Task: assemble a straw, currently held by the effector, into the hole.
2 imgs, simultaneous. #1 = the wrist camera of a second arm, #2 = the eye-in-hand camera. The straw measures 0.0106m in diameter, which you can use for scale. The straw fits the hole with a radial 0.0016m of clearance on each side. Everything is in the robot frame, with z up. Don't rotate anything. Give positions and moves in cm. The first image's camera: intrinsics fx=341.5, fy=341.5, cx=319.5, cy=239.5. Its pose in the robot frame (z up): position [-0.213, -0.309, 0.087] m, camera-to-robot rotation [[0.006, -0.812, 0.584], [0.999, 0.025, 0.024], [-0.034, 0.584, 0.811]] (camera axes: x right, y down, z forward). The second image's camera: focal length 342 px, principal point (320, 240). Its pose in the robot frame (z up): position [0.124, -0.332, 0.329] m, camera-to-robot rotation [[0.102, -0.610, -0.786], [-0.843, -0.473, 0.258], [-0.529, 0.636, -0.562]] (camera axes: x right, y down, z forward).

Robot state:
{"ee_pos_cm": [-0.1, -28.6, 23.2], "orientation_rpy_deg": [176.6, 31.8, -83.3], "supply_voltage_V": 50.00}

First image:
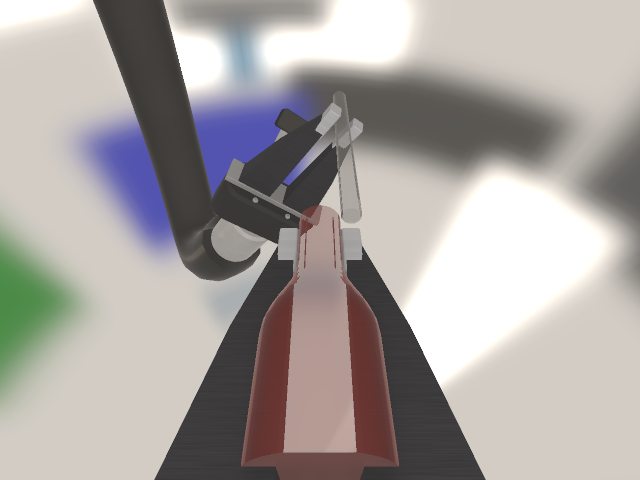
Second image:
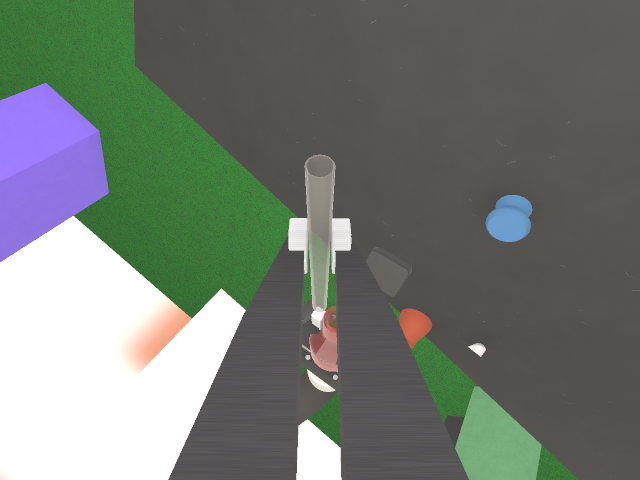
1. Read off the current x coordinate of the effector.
-0.1 cm
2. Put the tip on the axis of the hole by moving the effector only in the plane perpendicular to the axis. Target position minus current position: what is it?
[0.0, -1.6, 0.1]
